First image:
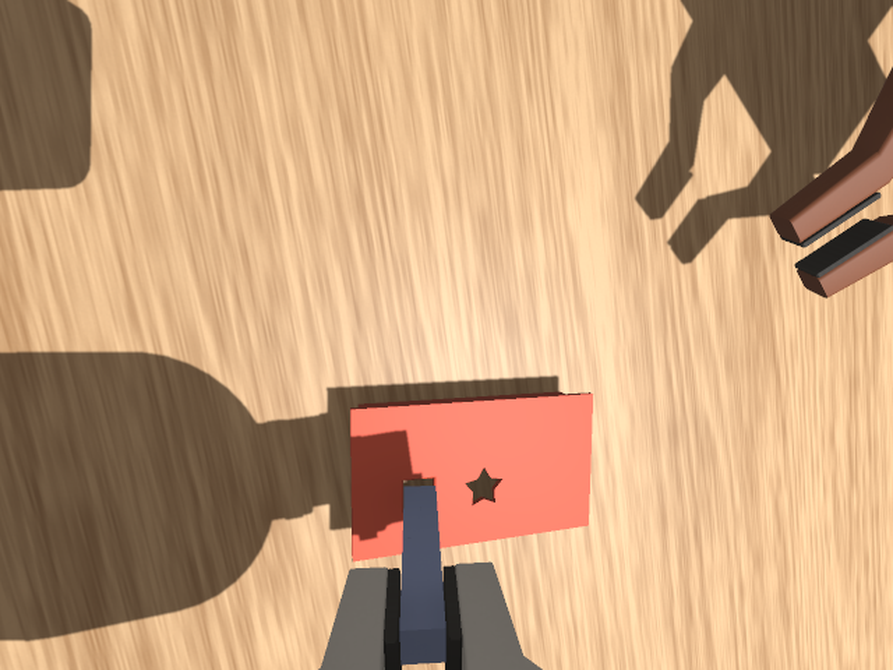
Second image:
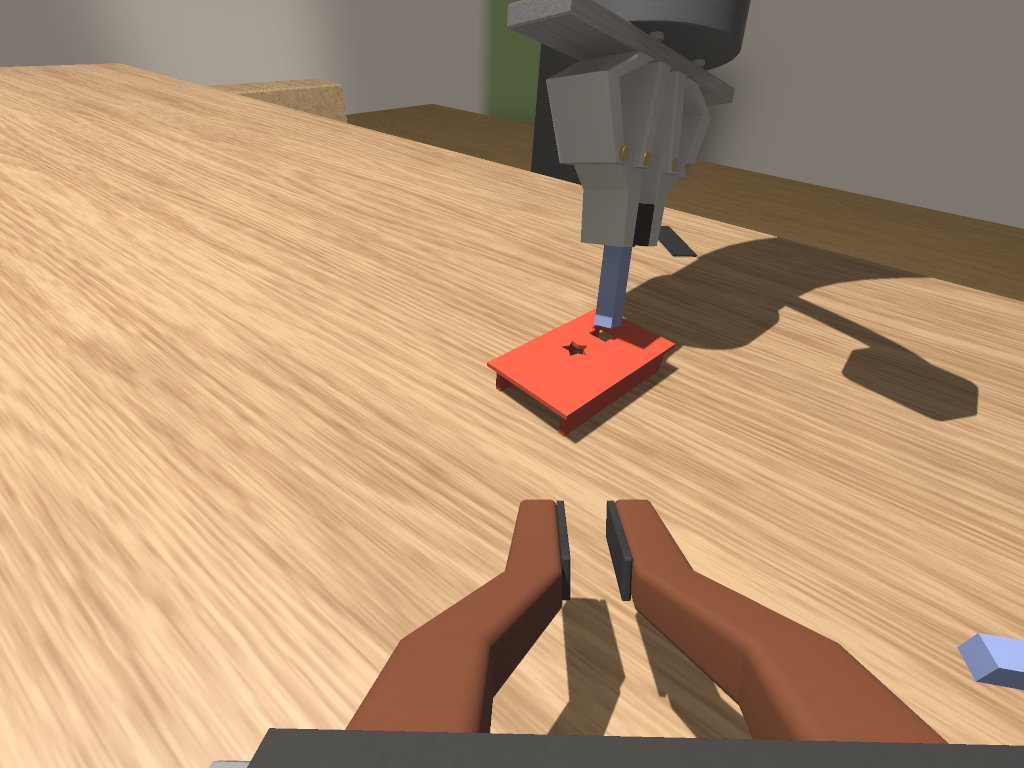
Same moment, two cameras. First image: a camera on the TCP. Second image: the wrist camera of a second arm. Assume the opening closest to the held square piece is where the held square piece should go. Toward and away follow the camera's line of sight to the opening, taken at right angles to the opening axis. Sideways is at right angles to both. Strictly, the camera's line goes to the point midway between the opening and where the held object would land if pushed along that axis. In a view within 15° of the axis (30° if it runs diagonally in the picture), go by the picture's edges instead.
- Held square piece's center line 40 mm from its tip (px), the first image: (422, 631)
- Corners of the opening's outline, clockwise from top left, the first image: (403, 481), (434, 478), (434, 508), (403, 512)
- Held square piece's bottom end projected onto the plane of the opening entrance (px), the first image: (416, 492)
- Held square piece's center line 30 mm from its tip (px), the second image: (617, 254)
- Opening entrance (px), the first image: (419, 495)
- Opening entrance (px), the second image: (603, 333)

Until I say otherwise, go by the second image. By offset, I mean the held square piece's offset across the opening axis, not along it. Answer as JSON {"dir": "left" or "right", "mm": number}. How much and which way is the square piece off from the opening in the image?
{"dir": "right", "mm": 1}

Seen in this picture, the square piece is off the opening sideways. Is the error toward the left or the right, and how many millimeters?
Toward the right, 1 mm
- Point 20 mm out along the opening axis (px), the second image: (611, 292)
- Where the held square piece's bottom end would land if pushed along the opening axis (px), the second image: (605, 333)
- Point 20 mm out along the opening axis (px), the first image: (438, 529)

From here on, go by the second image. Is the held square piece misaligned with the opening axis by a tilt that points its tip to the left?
No
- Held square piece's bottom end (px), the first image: (420, 499)
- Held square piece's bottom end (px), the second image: (607, 325)

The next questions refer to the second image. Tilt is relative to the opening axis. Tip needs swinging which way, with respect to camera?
Away from the camera.
